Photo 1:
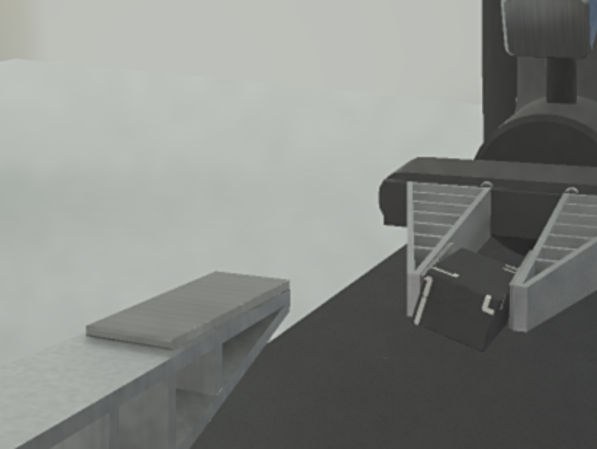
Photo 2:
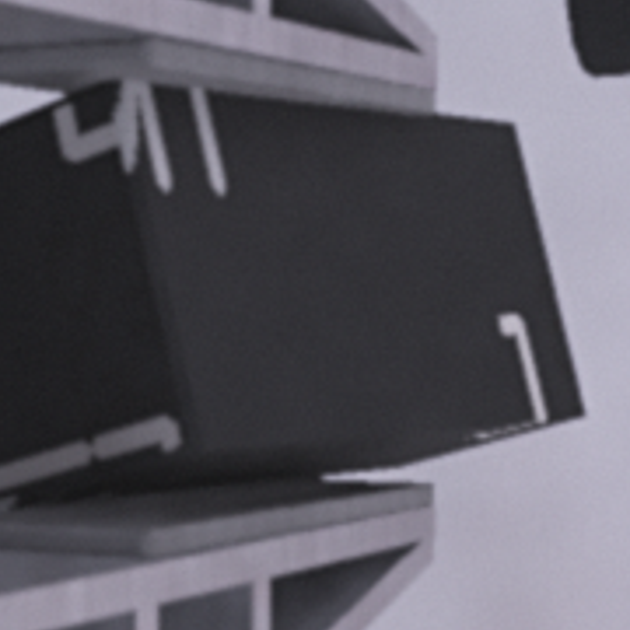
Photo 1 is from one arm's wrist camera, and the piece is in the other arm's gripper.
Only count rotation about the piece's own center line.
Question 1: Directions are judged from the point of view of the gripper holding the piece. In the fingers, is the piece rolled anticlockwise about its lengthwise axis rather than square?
yes

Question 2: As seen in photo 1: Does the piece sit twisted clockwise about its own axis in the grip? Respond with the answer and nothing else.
yes

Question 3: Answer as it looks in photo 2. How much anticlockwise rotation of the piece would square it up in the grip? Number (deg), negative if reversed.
-16
